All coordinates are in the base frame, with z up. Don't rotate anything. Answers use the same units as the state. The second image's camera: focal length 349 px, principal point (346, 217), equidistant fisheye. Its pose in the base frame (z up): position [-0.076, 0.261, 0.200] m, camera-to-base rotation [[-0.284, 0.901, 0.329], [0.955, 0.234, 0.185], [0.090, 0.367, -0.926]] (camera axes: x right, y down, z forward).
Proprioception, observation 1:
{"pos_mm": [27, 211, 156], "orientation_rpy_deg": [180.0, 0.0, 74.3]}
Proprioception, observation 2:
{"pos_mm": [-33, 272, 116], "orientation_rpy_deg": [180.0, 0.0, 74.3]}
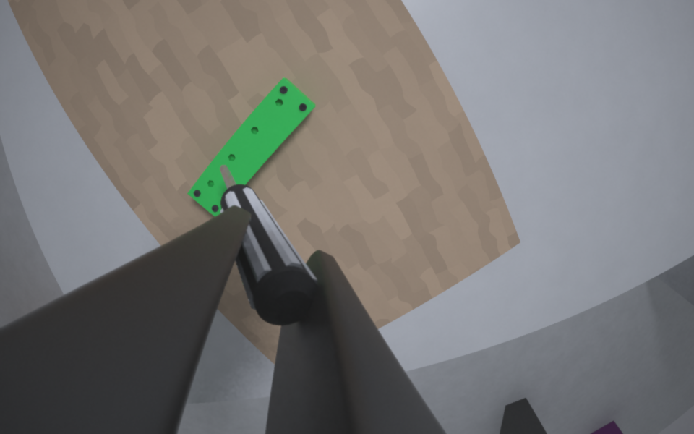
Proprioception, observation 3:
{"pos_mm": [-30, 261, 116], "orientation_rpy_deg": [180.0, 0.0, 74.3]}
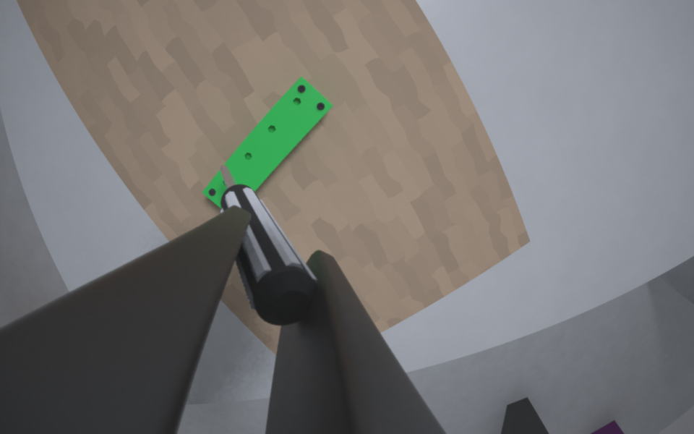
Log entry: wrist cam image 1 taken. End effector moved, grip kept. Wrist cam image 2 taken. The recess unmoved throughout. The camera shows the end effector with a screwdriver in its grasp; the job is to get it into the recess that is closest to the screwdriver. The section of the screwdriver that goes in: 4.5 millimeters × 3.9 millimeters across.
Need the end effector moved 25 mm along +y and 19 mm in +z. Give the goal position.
[-30, 286, 135]
